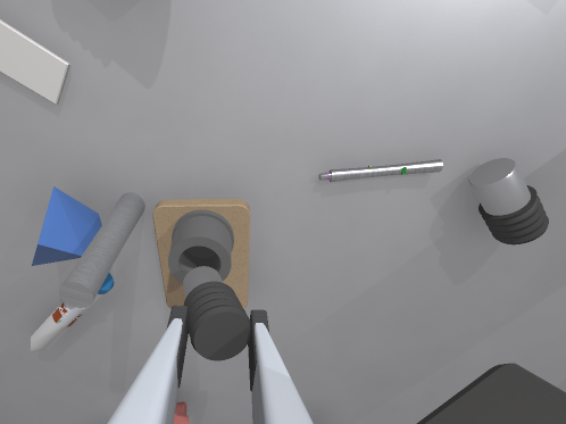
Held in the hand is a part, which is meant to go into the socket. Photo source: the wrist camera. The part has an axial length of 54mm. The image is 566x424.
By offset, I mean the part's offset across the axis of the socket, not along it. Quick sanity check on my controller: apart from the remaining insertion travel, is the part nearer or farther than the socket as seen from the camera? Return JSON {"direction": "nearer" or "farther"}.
{"direction": "farther"}

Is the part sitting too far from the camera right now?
Yes

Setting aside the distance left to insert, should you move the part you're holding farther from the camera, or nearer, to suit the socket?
Nearer

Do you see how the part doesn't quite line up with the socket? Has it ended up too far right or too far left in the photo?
It's ended up too far right.

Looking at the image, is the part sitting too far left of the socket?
No

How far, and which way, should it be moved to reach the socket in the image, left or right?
2.8 mm left

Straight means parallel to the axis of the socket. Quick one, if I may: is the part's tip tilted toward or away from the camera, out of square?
Away

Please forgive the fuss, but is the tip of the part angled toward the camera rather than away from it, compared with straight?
No

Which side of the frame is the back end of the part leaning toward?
Right
